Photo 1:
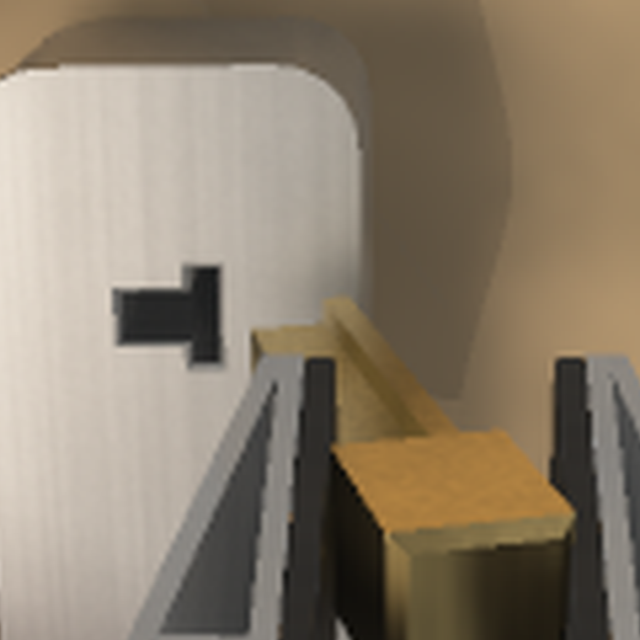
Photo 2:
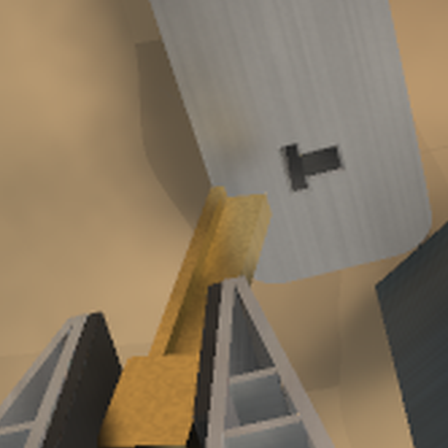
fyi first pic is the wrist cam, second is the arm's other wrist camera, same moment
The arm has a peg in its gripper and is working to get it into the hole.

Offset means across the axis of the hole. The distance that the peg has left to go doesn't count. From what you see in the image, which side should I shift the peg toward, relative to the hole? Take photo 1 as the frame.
The left
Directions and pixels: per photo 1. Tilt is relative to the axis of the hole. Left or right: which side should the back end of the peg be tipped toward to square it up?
Left
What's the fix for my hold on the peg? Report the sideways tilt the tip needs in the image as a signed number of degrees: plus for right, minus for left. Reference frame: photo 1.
14.4°
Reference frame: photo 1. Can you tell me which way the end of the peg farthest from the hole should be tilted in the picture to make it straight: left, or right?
Left
